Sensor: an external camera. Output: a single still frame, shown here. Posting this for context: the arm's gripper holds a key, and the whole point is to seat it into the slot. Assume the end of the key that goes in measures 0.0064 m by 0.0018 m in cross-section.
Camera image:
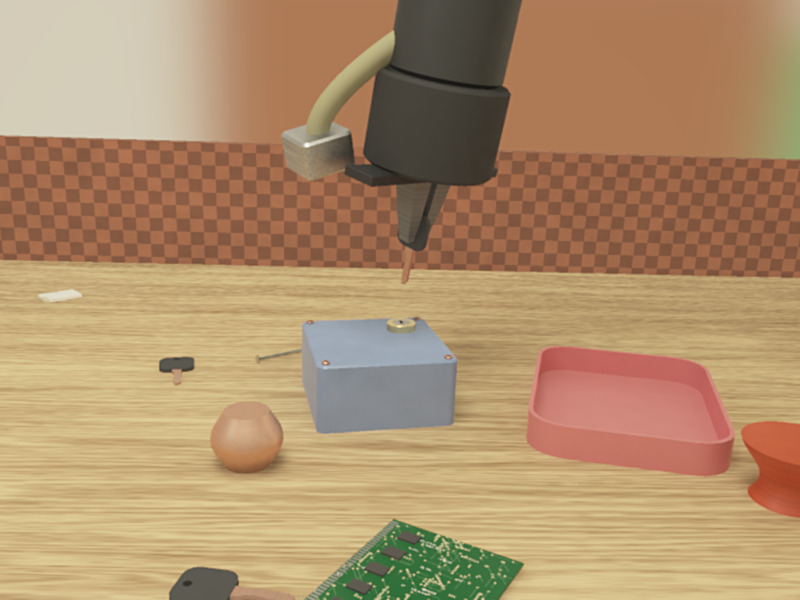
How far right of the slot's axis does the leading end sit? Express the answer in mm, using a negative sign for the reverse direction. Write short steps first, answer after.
Leading end at (403, 283), slot at (401, 322)
Gap along the axis ≈ 25.4 mm
Pushed straight in, it lands at (401, 320)
Its miss has a component of 0.4 px right
Scale that way ≈ 1.51 px/mm
Offset = 0.4 / 1.51 = 0.3 mm
Answer: +0.3

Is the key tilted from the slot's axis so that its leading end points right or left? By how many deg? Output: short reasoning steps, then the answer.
Leading end at (403, 283)
20 mm back along its center line: (408, 255)
If it were straight, that would be at (404, 254)
The difference has a component of 4.5 px right
At about 1.54 px/mm, that's 4.5 / 1.54 = 2.9 mm
Its rear end leans asin(2.9 / 20) = 8° that way, so its leading end points left
Answer: left, 8°

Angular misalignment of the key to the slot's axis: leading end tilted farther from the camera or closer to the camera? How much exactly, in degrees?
farther, 7°

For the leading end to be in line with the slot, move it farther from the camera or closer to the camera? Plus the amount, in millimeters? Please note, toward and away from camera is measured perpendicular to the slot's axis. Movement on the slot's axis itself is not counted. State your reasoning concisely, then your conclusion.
Leading end at (403, 283), slot at (401, 322)
Gap along the axis ≈ 25.4 mm
Pushed straight in, it lands at (401, 320)
Its miss has a component of 1.6 px farther from the camera
Scale that way ≈ 0.45 px/mm
Offset = 1.6 / 0.45 = 3.6 mm
Answer: closer, 3.6 mm

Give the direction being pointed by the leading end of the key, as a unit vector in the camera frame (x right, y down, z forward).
[-0.18, 0.91, 0.38]

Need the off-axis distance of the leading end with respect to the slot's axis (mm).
3.6 mm
